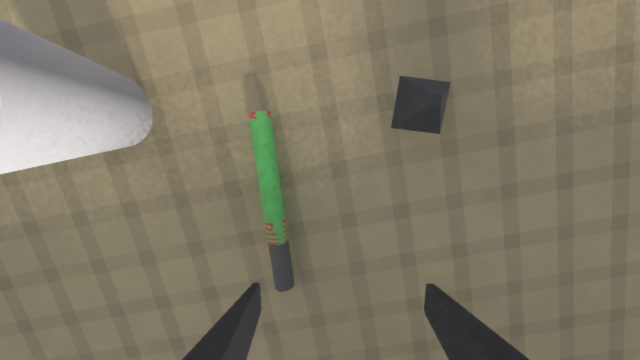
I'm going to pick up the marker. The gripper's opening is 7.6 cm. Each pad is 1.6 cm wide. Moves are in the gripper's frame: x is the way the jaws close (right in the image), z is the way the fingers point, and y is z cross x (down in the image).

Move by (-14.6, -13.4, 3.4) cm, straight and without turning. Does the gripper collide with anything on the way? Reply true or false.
true

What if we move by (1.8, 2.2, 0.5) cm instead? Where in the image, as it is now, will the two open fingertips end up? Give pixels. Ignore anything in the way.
(301, 329) and (453, 330)

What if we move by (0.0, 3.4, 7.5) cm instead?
(285, 273) and (381, 273)
